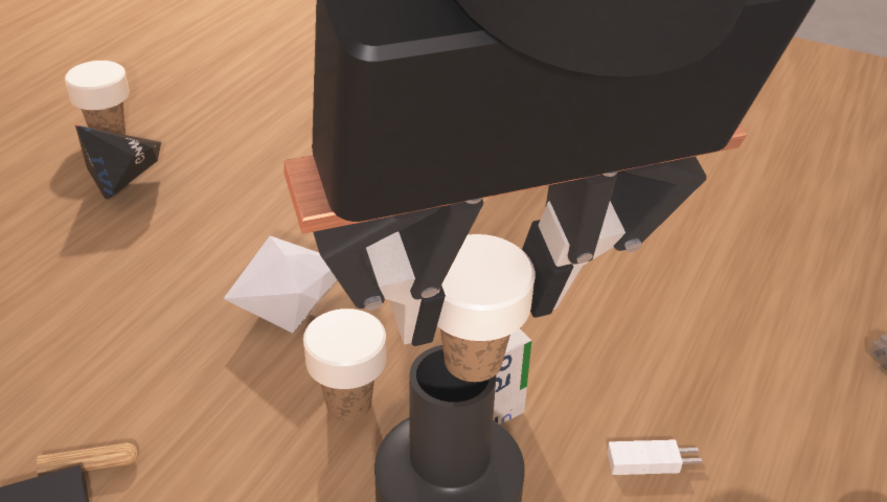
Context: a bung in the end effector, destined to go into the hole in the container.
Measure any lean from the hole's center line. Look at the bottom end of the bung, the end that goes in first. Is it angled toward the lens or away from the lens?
away

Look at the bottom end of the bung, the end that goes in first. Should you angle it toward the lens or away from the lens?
toward

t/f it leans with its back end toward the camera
true

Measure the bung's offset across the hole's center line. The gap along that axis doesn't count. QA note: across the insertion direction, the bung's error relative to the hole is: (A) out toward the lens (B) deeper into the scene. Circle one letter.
B

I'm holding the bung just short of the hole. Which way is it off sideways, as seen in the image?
Right.

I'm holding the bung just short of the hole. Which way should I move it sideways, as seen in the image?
Left.
